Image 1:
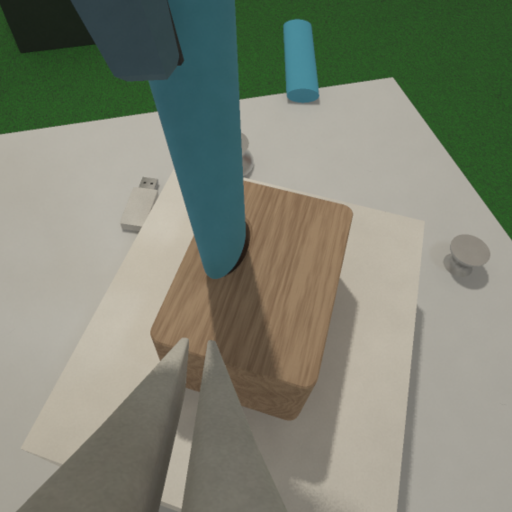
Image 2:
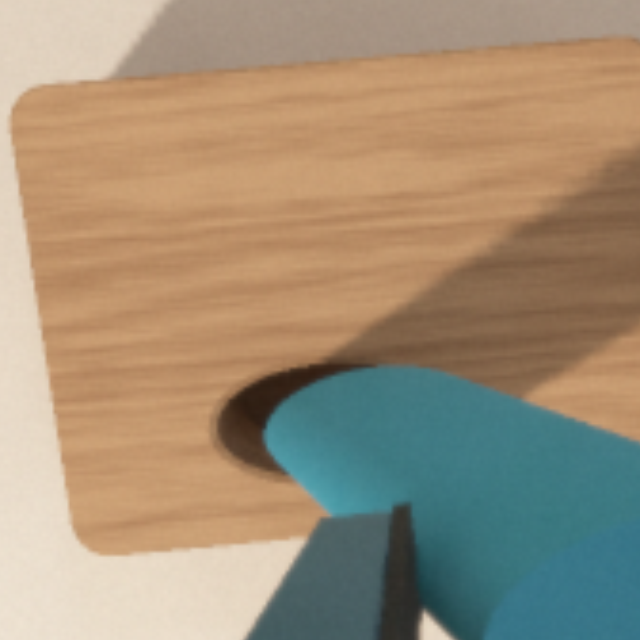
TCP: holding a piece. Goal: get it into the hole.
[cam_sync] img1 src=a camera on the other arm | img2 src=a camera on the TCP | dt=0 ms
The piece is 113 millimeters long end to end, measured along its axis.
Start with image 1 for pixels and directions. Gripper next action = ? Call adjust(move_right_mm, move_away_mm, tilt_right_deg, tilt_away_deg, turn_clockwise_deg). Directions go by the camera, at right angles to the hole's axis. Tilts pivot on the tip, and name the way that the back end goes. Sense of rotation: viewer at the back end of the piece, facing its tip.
adjust(2.0, 6.4, 3, 10, 1)
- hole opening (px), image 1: (229, 244)
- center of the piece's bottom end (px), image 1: (224, 243)
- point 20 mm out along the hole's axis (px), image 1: (229, 212)
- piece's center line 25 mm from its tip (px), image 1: (219, 210)
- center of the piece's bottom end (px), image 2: (377, 424)
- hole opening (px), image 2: (326, 421)
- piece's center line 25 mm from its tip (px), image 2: (418, 448)
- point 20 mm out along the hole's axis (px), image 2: (322, 441)
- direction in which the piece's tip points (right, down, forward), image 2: [-0.25, -0.25, 0.94]
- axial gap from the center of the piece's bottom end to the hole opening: 10 mm
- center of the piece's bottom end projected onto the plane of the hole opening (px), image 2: (377, 415)
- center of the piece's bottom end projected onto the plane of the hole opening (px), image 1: (224, 257)

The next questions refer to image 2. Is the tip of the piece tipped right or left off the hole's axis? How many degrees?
10.4° left

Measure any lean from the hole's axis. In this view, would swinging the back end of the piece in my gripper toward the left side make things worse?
No
